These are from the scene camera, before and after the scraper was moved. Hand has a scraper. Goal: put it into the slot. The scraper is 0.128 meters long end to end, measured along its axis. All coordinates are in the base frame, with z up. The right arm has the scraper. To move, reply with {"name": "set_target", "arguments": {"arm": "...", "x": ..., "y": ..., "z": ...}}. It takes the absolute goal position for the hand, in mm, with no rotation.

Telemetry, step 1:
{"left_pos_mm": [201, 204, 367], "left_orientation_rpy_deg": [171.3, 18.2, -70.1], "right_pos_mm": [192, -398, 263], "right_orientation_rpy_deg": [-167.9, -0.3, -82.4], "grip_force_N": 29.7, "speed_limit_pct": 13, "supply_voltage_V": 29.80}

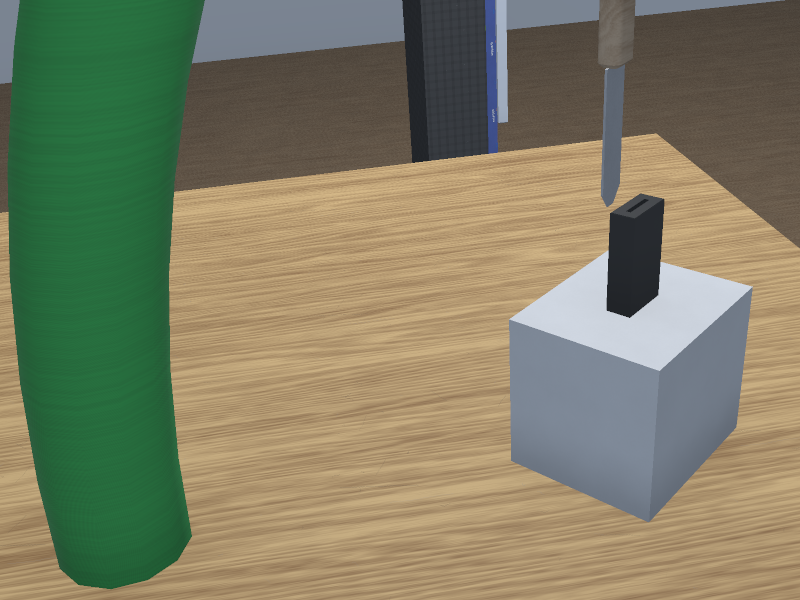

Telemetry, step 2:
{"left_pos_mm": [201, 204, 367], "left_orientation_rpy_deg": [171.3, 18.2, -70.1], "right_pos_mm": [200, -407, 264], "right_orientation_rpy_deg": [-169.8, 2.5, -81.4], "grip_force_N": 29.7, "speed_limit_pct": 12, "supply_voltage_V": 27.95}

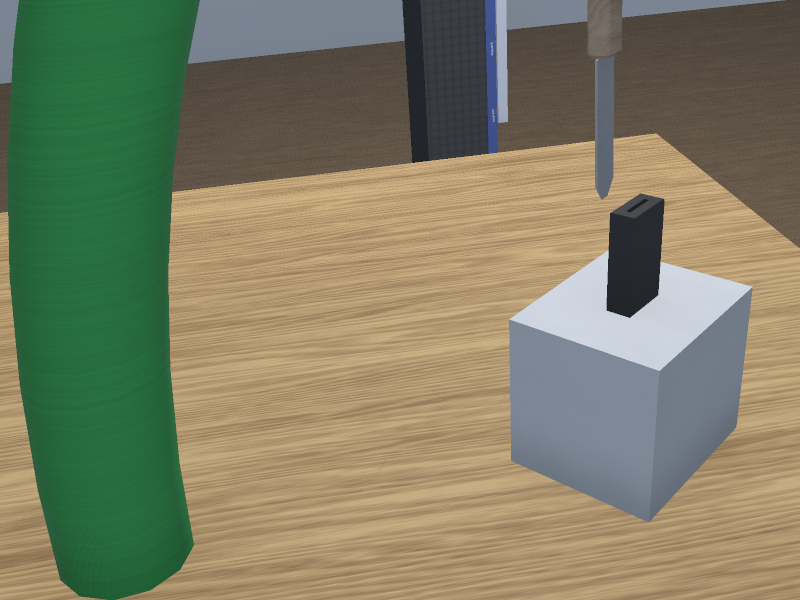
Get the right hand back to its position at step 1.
{"name": "set_target", "arguments": {"arm": "right", "x": 192, "y": -398, "z": 263}}
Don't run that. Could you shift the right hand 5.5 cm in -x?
{"name": "set_target", "arguments": {"arm": "right", "x": 145, "y": -407, "z": 264}}
